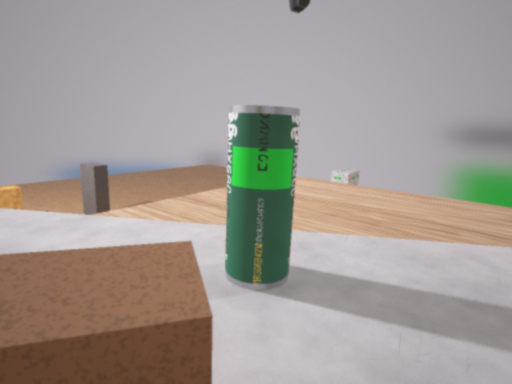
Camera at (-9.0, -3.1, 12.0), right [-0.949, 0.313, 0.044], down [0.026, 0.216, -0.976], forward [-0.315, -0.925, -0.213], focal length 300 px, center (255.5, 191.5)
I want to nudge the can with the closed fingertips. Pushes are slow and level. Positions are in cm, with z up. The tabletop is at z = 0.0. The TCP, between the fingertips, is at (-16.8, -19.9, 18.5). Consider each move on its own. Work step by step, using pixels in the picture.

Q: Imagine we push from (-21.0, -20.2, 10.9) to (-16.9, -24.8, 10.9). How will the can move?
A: Center of mass: (260, 195)
Path: (346, 147) to (264, 141)
The push is 10.9 cm up, and the edge of the base is 2.6 cm past the center of mass.
Tipping takes table friction over about 0.2, and most tables have more.
Answer: It starts to tip over.

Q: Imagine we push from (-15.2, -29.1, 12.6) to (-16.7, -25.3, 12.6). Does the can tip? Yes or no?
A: Center of mass: (260, 195)
Path: (230, 118) to (261, 119)
The push is 12.6 cm up, and the edge of the base is 2.6 cm past the center of mass.
Tipping takes table friction over about 0.2, and most tables have more.
Answer: Yes
